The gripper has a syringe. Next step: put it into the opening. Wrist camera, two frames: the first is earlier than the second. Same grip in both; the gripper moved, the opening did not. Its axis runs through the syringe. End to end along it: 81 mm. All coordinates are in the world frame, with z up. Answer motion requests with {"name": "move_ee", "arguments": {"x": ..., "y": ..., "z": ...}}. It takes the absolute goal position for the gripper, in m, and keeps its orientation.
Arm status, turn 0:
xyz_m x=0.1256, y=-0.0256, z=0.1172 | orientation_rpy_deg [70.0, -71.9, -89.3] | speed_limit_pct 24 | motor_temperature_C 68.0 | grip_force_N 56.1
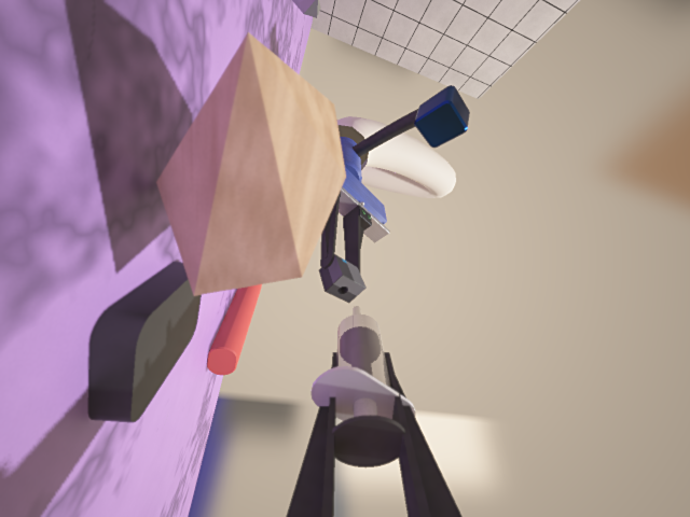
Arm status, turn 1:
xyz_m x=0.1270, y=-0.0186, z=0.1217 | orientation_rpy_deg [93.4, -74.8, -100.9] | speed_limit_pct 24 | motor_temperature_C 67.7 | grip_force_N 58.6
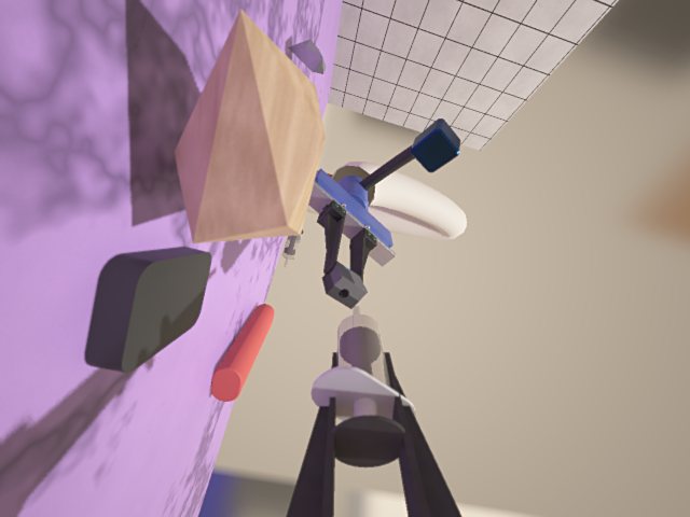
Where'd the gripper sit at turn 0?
x=0.1256, y=-0.0256, z=0.1172
